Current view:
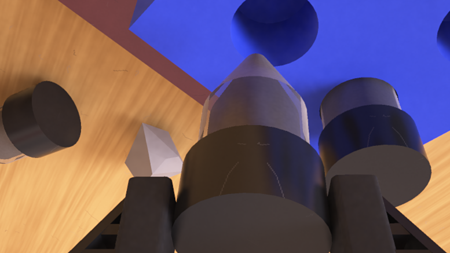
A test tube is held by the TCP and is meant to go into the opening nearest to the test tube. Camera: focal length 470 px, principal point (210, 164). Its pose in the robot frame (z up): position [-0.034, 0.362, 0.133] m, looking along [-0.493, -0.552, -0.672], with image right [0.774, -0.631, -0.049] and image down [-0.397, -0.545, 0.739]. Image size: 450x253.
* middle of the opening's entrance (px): (274, 30)
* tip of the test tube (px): (255, 63)
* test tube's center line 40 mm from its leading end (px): (251, 209)
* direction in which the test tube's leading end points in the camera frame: [0.08, -0.73, 0.67]
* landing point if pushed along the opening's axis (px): (254, 29)
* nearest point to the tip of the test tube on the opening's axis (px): (276, 64)
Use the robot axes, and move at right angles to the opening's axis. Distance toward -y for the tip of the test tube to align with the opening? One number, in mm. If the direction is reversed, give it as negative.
+3
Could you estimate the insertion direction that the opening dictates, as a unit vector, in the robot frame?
[0.00, 0.00, -1.00]
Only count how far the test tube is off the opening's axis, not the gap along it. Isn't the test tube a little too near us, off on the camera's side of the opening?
Yes
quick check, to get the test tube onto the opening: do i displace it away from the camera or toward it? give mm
away from the camera, 1 mm
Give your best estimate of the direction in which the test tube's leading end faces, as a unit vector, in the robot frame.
[0.02, -0.02, -1.00]
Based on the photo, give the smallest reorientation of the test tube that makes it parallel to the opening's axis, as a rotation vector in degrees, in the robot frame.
[1, 1, 0]
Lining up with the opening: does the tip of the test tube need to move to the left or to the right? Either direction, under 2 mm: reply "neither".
right
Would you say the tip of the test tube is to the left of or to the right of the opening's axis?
left
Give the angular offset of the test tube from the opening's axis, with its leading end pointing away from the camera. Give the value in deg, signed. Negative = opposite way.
+1
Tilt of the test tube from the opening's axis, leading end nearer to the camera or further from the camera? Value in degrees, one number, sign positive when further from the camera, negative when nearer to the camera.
+1
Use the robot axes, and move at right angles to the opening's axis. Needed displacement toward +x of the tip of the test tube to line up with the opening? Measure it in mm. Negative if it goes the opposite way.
+3
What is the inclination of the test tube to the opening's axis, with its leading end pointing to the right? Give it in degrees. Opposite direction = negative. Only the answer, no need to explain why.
+2
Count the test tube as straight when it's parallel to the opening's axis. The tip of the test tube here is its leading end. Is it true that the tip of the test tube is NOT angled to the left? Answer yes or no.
yes
